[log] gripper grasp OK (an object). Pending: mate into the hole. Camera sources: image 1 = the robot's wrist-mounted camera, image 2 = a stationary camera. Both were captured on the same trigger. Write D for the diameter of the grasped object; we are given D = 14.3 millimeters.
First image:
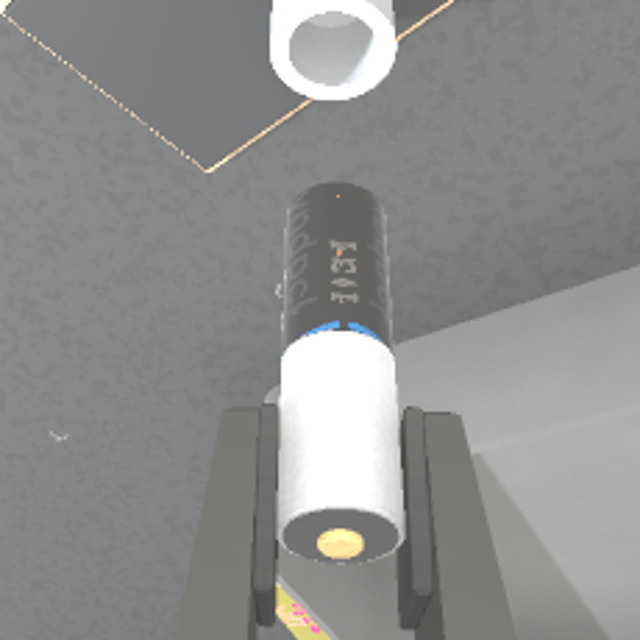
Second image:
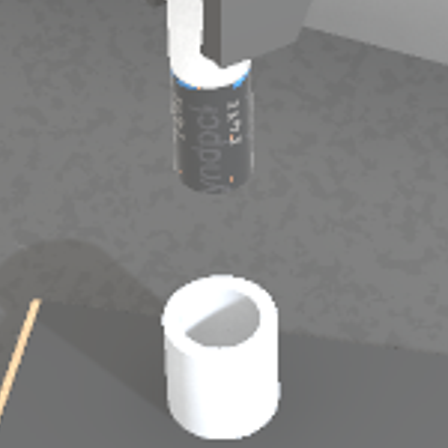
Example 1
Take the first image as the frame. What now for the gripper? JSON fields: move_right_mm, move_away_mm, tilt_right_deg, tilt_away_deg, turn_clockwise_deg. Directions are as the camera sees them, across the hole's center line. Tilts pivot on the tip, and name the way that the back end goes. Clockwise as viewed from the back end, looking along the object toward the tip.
{"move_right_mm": 0.0, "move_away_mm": 0.0, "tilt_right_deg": 0, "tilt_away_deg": 0, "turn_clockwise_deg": 0}
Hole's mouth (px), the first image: (332, 50)
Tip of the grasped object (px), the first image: (335, 216)
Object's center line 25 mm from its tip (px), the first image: (337, 354)
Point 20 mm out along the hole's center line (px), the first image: (333, 123)
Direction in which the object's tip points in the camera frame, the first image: [0.03, -0.73, 0.68]
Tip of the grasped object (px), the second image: (214, 167)
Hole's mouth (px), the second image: (220, 318)
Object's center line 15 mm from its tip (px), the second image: (212, 108)
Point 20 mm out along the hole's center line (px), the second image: (217, 246)
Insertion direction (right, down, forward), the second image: [0.01, 0.71, 0.70]
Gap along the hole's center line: 41.0 mm
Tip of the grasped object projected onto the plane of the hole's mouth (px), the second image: (220, 318)
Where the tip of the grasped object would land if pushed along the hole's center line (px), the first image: (332, 50)
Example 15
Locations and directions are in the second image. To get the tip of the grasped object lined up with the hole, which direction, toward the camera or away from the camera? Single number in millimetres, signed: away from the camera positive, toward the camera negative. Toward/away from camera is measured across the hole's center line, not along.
0.0
